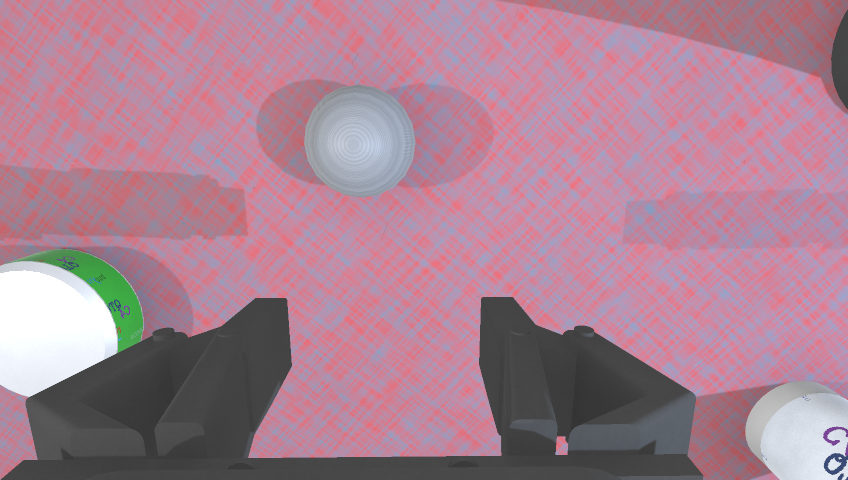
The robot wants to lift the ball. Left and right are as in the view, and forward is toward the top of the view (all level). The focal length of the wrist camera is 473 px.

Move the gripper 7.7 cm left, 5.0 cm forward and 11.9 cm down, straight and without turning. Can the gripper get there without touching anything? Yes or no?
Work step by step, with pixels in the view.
Path of the gripper's tip: (385, 332) to (249, 147)
Height above the table: 14.7 cm to 2.8 cm
After 11.5 cm, a finger hits the ball at (351, 151).
Answer: No
